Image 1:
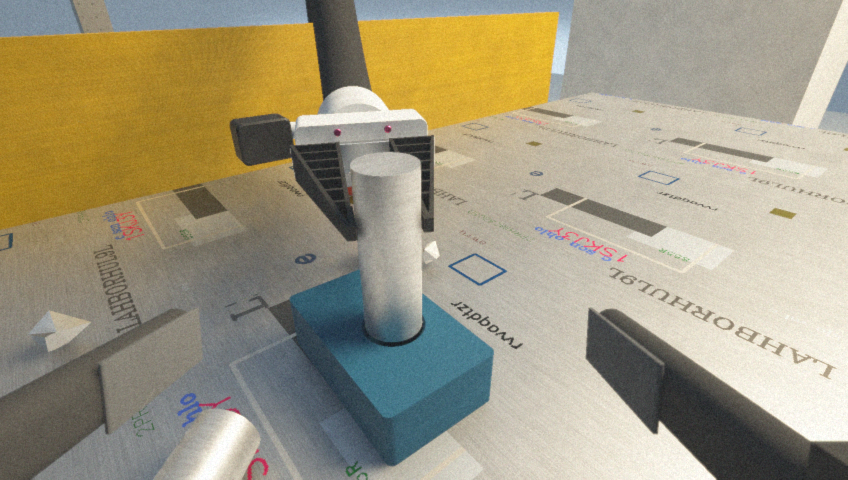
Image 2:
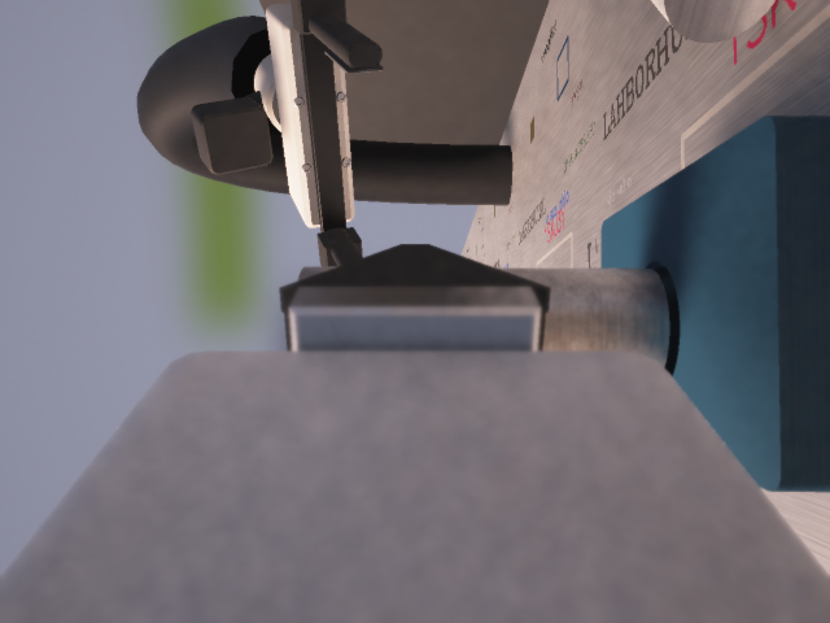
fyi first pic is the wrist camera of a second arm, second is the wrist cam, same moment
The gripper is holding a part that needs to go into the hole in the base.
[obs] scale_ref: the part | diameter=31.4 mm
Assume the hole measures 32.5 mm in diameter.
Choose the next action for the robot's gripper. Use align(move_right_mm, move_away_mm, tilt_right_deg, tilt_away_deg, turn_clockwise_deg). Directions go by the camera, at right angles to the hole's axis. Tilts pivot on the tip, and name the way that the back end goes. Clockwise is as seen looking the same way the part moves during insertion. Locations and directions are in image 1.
align(-0.1, 0.2, 0, 0, 0)
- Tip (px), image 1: [393, 322]
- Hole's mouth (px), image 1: [393, 324]
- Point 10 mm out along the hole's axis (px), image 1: [392, 310]
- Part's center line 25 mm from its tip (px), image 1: [391, 285]
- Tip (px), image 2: [647, 327]
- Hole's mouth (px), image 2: [653, 327]
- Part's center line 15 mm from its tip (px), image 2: [590, 327]
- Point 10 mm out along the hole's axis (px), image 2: [615, 327]
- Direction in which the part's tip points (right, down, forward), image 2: [1.00, 0.01, -0.02]
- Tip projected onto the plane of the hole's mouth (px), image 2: [653, 327]
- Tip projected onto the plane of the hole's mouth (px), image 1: [393, 324]
